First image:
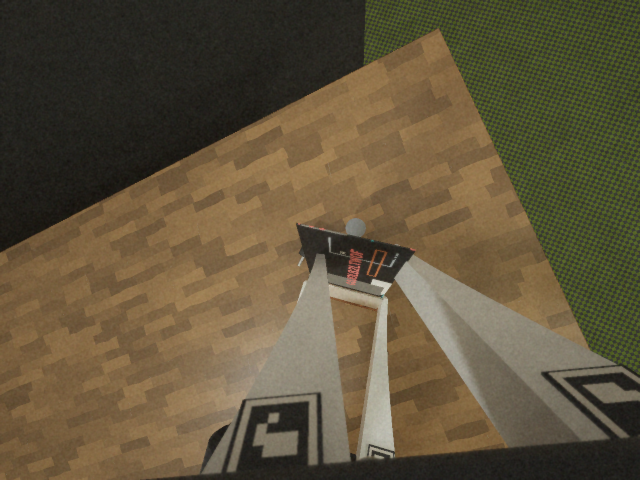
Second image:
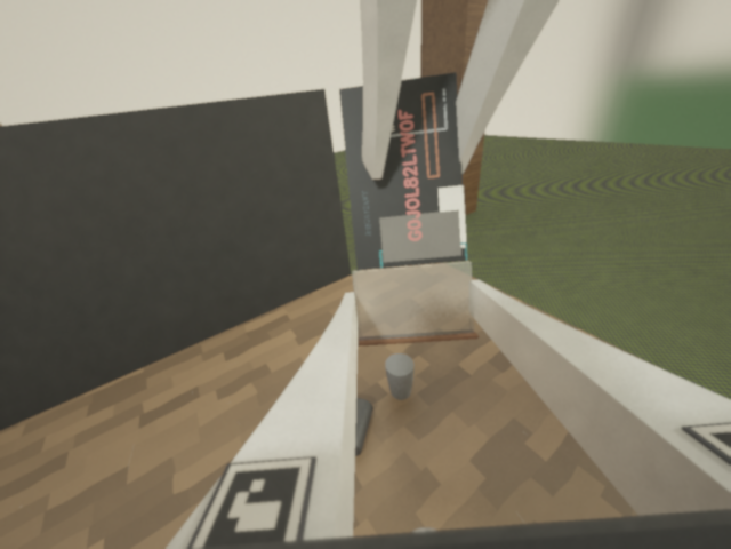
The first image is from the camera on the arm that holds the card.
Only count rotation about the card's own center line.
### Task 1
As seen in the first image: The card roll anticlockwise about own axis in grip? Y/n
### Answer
no

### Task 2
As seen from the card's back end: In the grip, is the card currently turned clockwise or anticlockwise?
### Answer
clockwise

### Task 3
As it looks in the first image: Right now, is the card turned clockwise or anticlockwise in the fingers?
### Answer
clockwise

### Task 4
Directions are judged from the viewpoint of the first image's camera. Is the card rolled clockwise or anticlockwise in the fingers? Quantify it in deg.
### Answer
clockwise, 21 deg

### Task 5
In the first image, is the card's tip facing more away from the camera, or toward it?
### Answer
away
